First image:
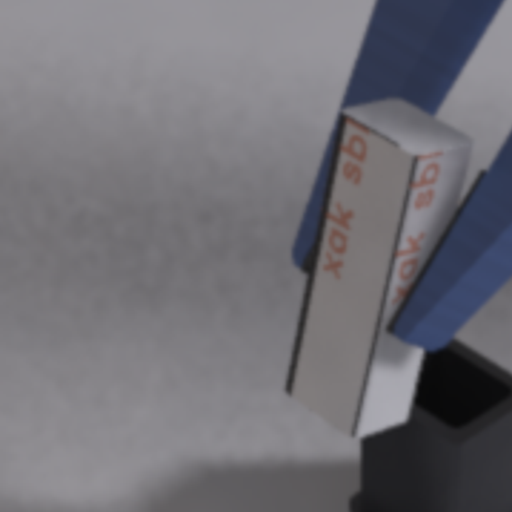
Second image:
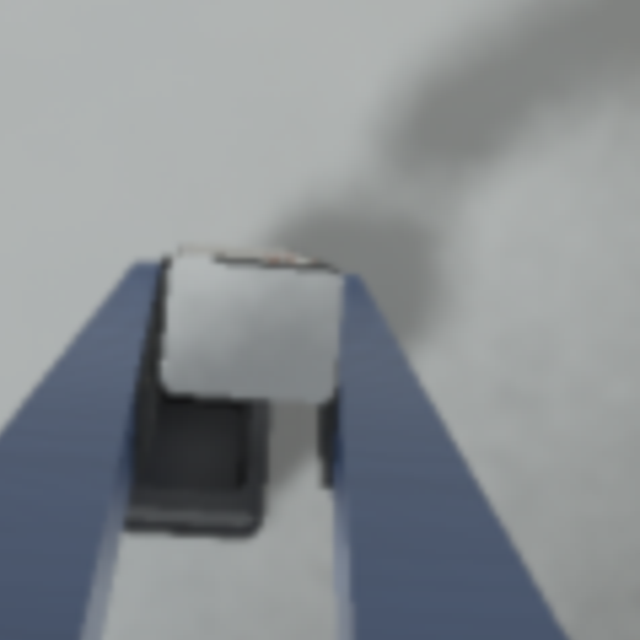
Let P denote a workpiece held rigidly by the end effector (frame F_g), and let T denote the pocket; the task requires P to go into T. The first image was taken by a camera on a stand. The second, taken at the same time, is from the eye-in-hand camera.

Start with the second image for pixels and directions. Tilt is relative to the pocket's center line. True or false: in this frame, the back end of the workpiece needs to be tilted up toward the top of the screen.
True
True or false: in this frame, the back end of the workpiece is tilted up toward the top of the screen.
False
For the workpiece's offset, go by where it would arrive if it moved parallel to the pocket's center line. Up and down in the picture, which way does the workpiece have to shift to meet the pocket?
Down
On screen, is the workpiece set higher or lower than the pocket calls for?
higher
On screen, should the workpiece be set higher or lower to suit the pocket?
lower
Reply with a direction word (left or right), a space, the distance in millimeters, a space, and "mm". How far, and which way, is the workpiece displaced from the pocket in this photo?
right 6.9 mm
